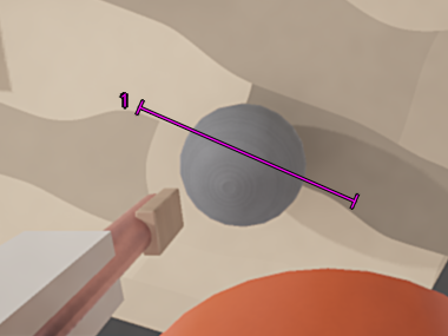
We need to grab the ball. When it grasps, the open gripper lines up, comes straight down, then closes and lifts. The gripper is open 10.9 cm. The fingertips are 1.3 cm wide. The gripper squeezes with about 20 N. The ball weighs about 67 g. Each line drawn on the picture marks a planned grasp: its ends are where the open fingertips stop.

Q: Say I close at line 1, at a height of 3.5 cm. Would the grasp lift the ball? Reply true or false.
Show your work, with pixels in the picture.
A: Open fingertips: (139, 107) and (354, 201)
Way in: clear.
The fingers overlap it by 2.5 cm from their tips.
Width at the pads: 5.7 cm
Once gripped, the pads press on it about 10° from head-on.
Weight: about 67 g
Center of mass: (245, 164), 0.7 cm horizontally from the middle of where it's gripped
The pads can hold that.
Answer: true
